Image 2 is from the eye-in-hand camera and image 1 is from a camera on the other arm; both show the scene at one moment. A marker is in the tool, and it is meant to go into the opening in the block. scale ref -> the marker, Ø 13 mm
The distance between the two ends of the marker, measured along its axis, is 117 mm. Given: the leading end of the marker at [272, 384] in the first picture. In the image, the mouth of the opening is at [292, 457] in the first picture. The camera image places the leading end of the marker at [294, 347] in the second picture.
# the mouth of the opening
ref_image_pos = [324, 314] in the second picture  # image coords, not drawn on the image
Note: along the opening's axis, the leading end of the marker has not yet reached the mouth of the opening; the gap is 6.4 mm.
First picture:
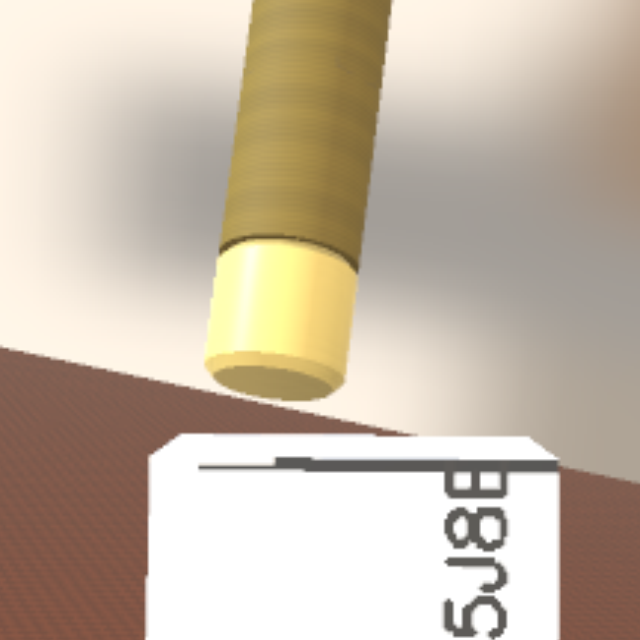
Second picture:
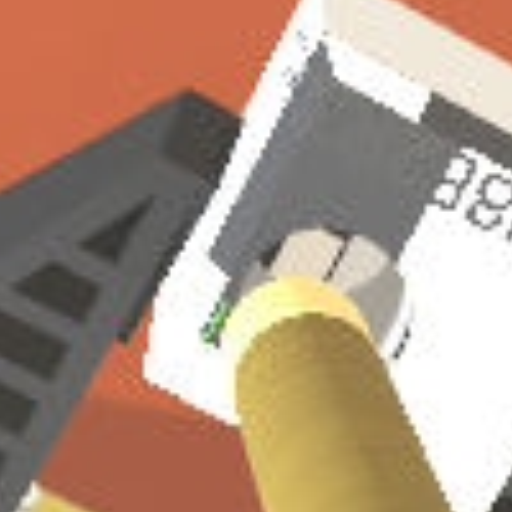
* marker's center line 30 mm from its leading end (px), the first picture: [313, 74]
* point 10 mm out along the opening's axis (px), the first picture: [294, 350]
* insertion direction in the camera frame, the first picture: [-0.02, 1.00, -0.06]
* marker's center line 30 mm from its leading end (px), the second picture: [337, 461]
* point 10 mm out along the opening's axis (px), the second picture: [324, 348]
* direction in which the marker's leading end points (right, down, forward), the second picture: [-0.13, -0.43, 0.89]
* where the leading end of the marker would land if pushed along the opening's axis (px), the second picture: [294, 325]
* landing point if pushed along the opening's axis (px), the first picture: [271, 453]
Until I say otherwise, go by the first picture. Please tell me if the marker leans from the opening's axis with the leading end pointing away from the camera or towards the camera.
towards
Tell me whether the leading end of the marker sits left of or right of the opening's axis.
left
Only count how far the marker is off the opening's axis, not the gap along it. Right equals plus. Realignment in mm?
1.9 mm
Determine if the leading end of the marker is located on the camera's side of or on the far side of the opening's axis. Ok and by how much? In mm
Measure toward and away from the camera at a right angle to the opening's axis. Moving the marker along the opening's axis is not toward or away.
camera's side, 2.1 mm
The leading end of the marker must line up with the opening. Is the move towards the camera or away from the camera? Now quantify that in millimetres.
away, 2.1 mm
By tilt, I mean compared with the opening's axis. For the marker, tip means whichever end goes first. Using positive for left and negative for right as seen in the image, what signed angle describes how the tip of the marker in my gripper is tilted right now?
6°
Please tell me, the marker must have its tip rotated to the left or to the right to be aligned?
To the right.
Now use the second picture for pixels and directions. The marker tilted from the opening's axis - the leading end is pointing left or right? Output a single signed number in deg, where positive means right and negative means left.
-7
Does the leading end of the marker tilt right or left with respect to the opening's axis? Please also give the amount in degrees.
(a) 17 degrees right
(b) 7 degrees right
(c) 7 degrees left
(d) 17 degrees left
c
